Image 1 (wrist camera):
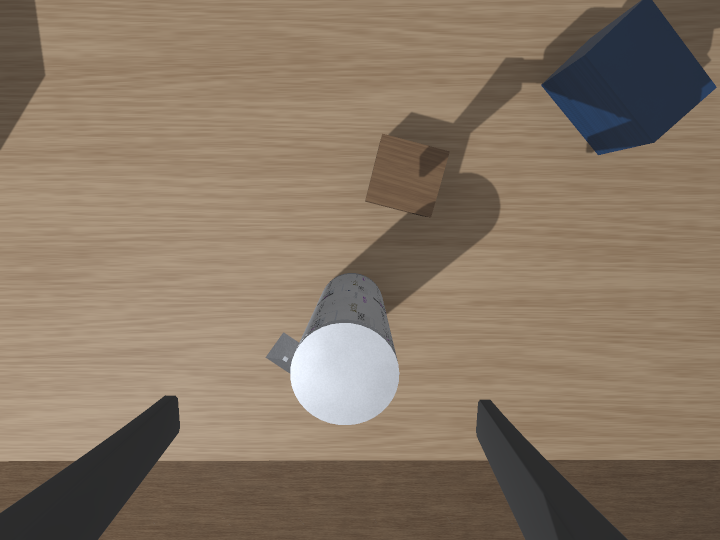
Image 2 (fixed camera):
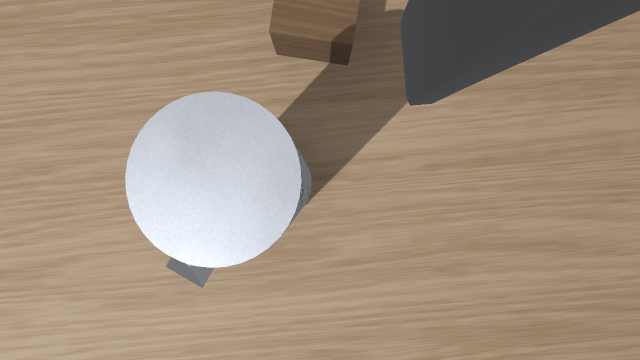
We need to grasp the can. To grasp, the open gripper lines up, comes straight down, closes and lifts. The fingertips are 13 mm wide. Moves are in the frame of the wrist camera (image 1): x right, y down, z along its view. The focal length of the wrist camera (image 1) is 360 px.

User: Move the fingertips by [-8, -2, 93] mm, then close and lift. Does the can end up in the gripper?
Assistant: Yes.

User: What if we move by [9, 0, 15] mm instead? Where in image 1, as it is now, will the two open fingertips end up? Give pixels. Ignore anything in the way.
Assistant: [223, 396] and [486, 399]

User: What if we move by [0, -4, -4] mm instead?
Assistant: [173, 403] and [480, 407]
